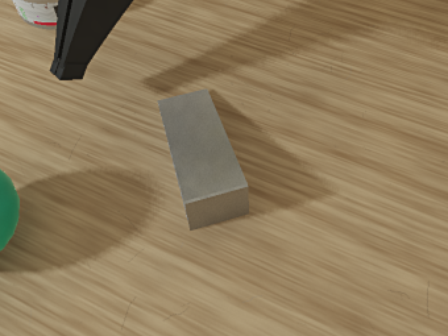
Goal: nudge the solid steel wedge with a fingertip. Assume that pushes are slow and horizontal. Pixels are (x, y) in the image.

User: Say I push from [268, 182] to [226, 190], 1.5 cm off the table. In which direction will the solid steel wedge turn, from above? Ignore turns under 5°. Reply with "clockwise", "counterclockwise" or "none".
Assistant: clockwise
